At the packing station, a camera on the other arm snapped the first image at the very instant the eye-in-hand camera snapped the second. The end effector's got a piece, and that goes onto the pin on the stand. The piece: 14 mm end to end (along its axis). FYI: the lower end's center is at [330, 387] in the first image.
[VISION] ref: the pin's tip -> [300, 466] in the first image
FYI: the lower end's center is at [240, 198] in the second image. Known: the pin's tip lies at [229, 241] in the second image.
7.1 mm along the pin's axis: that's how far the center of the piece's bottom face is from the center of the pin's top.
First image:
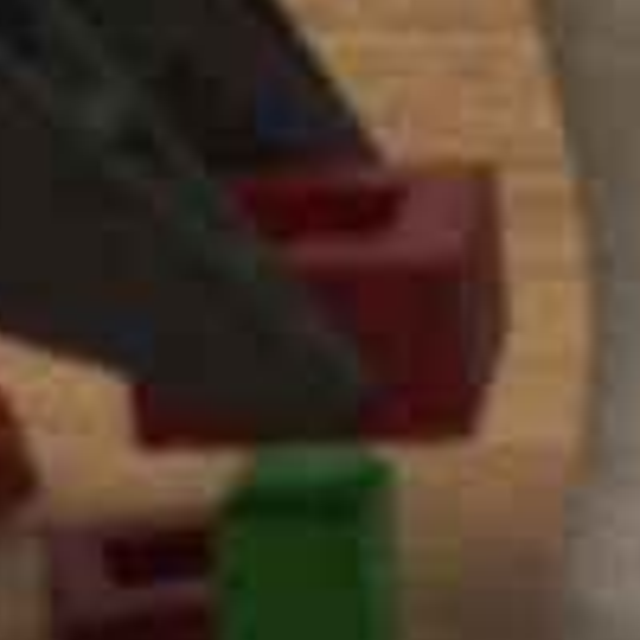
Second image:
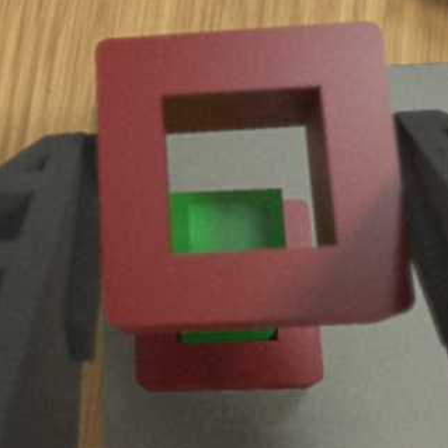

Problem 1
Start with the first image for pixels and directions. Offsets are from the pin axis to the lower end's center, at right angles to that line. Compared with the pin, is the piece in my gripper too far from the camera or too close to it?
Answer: It's too close to the camera.
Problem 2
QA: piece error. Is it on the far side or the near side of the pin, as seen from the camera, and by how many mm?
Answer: Near side, 2 mm
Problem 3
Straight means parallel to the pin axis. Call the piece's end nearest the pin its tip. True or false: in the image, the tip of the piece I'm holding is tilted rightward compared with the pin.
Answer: True
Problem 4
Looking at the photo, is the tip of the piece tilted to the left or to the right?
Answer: To the right.
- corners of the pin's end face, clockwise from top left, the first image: [259, 445], [362, 447], [343, 488], [237, 485]
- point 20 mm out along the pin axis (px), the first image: [286, 224]
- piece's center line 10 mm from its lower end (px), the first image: [316, 265]
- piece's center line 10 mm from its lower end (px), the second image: [244, 178]
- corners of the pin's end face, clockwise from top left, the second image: [188, 205], [266, 201], [271, 280], [191, 282]
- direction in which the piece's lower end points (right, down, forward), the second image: [0.09, 0.28, 0.95]
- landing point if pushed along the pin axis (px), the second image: [238, 214]
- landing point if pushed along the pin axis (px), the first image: [334, 472]
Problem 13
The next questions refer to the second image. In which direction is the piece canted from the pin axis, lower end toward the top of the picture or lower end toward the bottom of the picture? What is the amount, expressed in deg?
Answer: up, 3 deg
